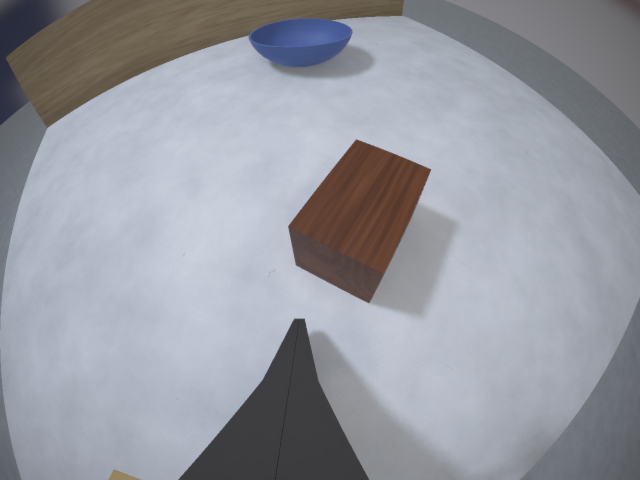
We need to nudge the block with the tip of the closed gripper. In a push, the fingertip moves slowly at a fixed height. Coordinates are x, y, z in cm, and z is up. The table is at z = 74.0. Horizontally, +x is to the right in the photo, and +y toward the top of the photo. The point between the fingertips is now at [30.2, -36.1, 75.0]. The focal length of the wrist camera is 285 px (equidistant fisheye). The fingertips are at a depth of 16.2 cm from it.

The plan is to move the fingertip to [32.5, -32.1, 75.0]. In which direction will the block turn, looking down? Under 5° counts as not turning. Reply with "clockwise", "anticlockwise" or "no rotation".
no rotation
